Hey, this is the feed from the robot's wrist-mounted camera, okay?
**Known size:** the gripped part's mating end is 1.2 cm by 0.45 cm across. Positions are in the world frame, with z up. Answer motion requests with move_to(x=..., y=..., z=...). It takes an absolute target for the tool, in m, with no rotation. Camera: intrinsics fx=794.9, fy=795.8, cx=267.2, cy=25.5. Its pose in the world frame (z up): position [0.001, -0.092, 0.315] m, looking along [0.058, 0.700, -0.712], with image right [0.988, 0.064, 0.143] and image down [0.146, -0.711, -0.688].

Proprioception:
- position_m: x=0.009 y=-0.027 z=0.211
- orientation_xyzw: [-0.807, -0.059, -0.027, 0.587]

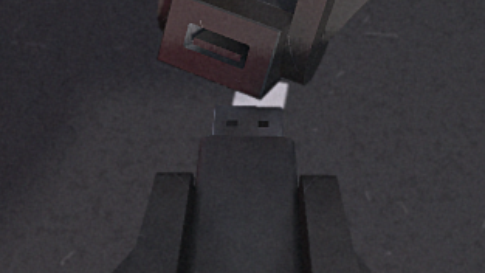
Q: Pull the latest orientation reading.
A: [-0.807, -0.059, -0.027, 0.587]
